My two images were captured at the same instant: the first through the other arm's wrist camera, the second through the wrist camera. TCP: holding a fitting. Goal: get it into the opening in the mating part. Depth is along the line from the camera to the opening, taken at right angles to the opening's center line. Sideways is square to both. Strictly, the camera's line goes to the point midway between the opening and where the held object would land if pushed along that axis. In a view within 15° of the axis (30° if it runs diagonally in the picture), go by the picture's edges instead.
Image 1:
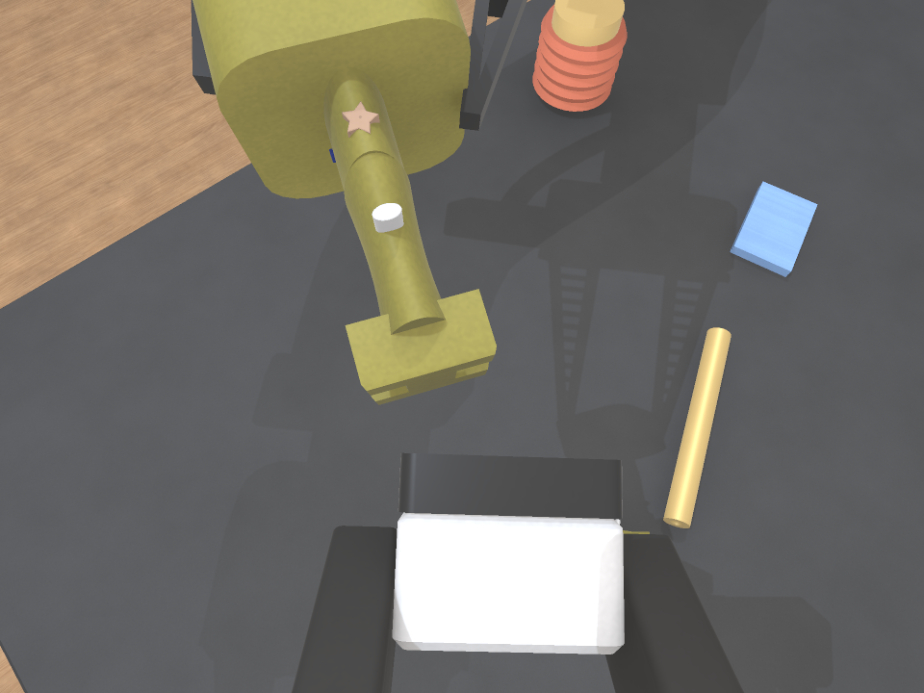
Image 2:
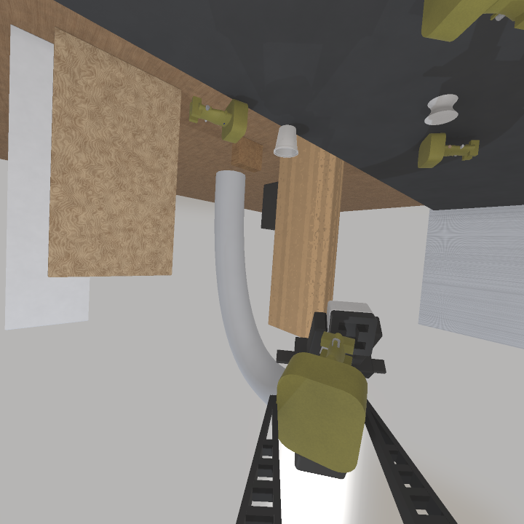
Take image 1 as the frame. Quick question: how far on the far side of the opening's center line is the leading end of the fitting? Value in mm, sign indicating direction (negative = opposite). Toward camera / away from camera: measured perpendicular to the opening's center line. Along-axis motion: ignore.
-3.0
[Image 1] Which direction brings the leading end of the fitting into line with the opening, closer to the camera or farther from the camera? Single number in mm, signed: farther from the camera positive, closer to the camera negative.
+3.0
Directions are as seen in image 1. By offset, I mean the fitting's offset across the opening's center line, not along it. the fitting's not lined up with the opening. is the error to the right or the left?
to the left
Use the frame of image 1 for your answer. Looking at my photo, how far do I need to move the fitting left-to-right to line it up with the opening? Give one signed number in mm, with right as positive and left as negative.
+10.9 mm
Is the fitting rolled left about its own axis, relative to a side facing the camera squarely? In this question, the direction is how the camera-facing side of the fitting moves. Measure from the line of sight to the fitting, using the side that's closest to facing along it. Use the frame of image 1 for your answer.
No
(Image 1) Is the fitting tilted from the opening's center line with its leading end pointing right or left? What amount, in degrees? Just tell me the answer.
Right, 18 deg
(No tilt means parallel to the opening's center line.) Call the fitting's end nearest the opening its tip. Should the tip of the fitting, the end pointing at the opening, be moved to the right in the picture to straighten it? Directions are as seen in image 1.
No
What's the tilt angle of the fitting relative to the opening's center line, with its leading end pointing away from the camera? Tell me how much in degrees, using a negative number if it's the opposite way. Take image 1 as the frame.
0
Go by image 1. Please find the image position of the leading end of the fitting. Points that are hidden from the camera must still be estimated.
(432, 381)
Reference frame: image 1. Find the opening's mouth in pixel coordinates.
(502, 457)
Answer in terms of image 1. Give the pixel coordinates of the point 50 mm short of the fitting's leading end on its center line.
(348, 92)
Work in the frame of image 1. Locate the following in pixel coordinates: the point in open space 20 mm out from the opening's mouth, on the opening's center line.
(504, 328)
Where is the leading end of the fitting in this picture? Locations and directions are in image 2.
(337, 347)
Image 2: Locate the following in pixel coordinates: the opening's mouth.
(352, 336)
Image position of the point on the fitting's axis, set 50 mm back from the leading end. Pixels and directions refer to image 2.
(321, 405)
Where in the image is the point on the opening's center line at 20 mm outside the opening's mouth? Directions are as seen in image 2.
(359, 355)
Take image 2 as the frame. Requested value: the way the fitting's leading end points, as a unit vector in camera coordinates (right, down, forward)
[0.43, -0.24, 0.87]
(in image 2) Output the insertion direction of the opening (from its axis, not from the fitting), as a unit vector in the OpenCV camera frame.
[0.12, -0.29, 0.95]
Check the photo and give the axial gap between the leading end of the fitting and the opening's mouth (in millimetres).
10.9 mm
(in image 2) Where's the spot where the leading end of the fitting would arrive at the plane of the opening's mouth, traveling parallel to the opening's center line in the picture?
(335, 337)
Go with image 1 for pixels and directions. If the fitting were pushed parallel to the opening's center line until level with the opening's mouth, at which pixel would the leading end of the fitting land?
(429, 455)
